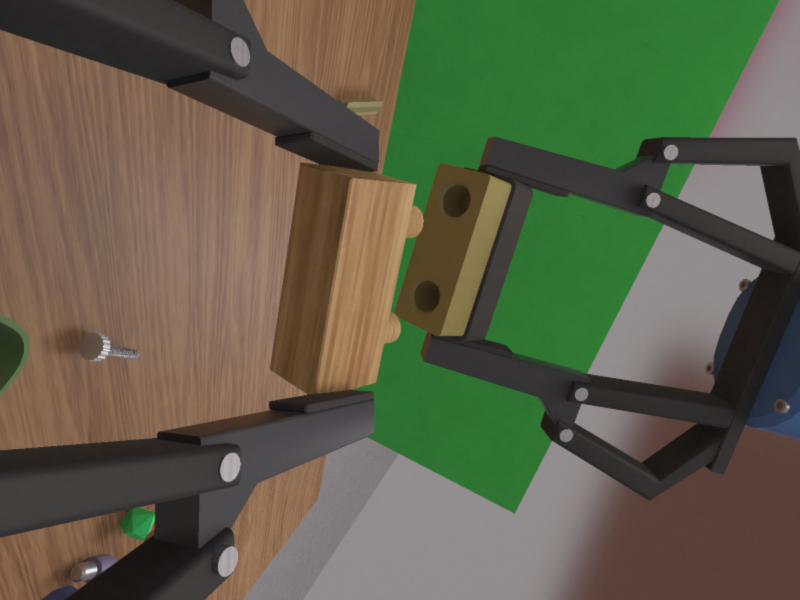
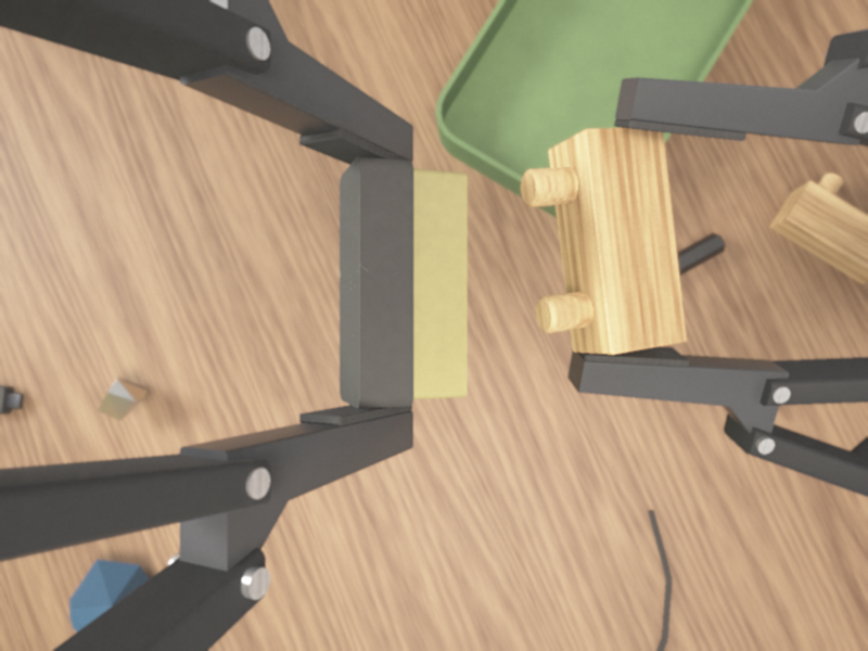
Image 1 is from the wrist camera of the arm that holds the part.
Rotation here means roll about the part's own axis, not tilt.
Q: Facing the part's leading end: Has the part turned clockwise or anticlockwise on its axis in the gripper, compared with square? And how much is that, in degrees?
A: anticlockwise, 20°
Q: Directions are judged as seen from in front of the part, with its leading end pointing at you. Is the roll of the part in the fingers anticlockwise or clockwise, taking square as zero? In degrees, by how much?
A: anticlockwise, 20°
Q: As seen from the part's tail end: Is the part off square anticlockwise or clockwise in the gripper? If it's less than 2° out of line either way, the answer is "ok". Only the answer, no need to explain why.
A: clockwise
